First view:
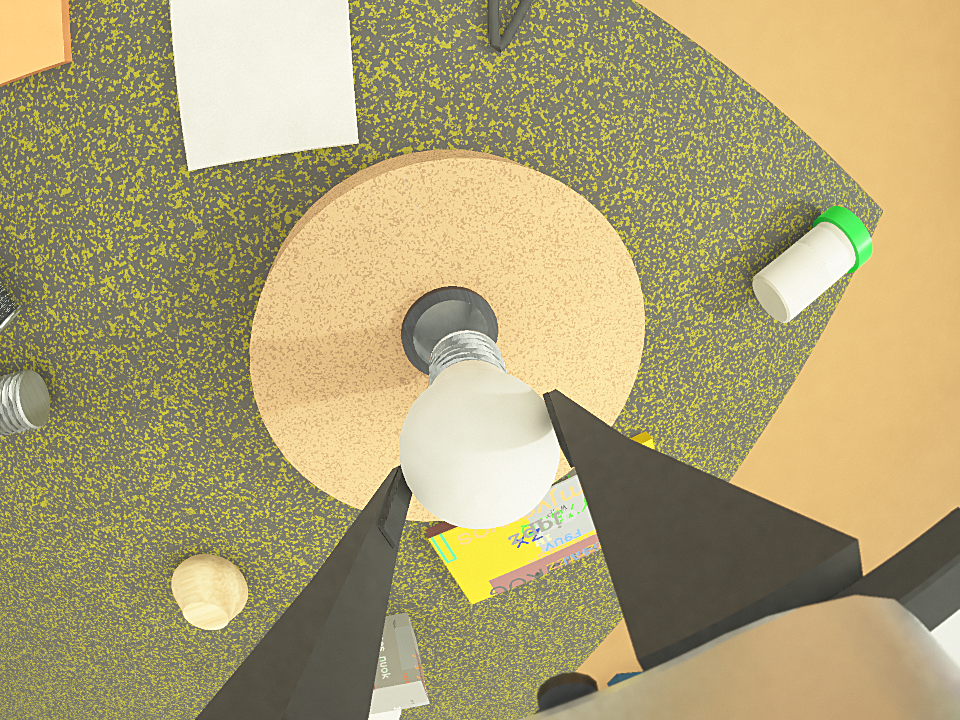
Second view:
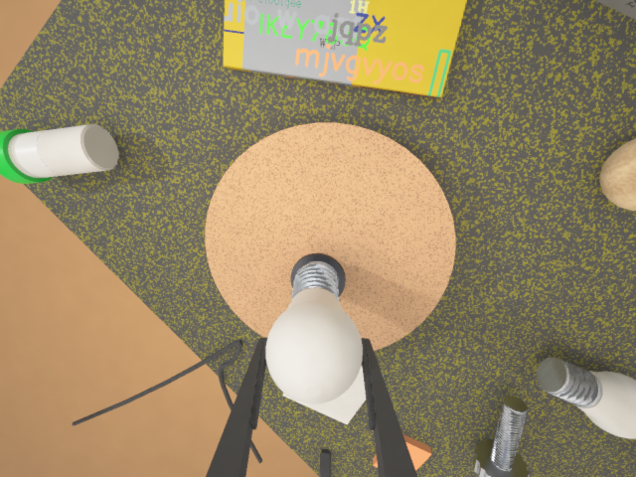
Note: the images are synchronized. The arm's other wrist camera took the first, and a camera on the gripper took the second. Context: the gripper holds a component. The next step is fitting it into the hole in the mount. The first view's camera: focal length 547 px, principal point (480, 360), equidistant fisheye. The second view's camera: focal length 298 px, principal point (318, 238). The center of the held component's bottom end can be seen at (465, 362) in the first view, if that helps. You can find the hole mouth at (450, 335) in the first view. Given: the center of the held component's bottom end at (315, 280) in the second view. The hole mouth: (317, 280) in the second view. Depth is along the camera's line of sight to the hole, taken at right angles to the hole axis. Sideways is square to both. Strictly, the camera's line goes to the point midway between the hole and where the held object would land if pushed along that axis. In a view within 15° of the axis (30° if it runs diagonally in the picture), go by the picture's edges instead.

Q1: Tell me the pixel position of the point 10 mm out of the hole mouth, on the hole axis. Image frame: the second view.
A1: (315, 288)
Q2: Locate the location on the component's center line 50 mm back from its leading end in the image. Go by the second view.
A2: (314, 343)
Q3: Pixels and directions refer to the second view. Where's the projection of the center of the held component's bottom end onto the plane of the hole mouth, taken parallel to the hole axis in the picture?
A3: (317, 272)
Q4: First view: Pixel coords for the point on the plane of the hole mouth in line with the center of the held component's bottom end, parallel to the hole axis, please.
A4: (458, 348)
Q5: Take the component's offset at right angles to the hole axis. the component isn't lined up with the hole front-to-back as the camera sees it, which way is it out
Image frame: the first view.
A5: back, away from the camera
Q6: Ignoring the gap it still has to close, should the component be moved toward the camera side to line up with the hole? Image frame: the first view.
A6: Yes
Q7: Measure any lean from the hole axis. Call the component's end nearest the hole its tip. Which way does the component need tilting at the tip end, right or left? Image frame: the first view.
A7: Left
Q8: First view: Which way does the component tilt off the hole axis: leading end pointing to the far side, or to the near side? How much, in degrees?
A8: Far side, 6 deg
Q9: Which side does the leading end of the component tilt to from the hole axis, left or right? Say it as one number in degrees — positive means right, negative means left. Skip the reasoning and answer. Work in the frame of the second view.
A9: -7
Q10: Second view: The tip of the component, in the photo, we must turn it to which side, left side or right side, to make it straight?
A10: right
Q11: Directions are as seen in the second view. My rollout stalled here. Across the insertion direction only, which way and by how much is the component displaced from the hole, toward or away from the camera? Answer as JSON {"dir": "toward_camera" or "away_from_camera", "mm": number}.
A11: {"dir": "toward_camera", "mm": 6.0}
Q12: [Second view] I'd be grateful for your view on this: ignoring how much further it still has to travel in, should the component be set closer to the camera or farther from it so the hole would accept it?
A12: farther
